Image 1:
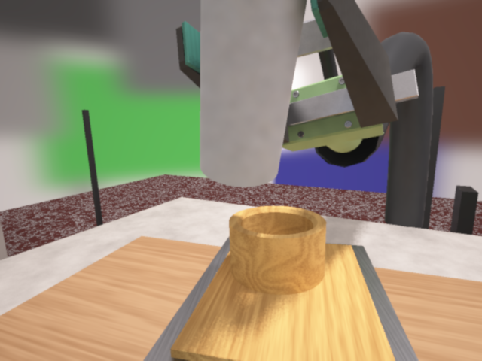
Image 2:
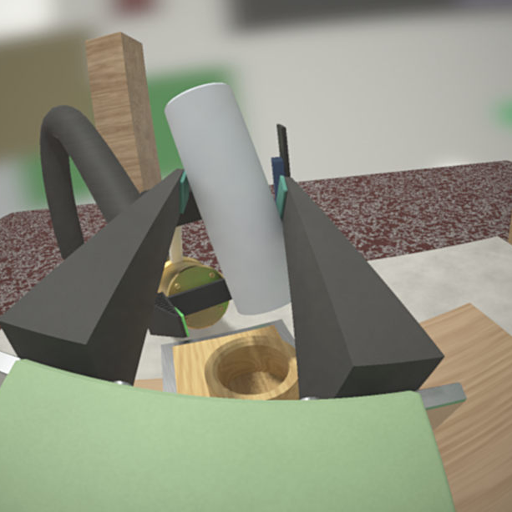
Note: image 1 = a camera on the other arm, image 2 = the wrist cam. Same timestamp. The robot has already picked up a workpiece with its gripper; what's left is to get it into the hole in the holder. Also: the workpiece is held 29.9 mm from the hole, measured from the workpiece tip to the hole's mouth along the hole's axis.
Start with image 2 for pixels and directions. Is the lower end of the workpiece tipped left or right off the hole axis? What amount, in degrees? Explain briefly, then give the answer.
Lower end at (270, 298)
50 mm back along its center line: (237, 206)
If it were straight, that would be at (262, 205)
The difference has a component of 24.9 px left
At about 2.13 px/mm, that's 24.9 / 2.13 = 11.7 mm
Its back end leans asin(11.7 / 50) = 14° that way, so its lower end points right
So: Right, 14 deg
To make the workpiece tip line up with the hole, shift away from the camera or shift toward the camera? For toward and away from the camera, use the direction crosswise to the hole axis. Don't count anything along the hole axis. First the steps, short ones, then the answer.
Image 2: lower end at (270, 298), hole at (252, 365)
Image 1: lower end at (239, 166), hole at (276, 219)
Let g be the gap along the axis, d the offset away from image 2's camera, and s the offset to the right in image 2
s ≈ 12.6 mm
In image 2 it looks 32.9 mm out along the axis: 0.71 g + 0.7 d - 0.04 s = 32.9
In image 1 it looks 24.2 mm out along the axis: 0.94 g - 0.31 d + 0.11 s = 24.2
Solving: g = 30.0 mm, d = 17.3 mm
So: Toward
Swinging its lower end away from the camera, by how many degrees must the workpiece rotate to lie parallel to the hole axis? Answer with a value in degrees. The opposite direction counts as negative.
15
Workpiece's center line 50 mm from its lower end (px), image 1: (249, 48)
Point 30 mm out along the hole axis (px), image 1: (276, 162)
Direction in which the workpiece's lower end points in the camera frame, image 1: [-0.08, 0.86, 0.50]
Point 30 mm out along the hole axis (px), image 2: (247, 320)
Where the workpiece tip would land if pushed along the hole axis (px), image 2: (274, 342)
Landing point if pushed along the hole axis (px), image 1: (240, 227)
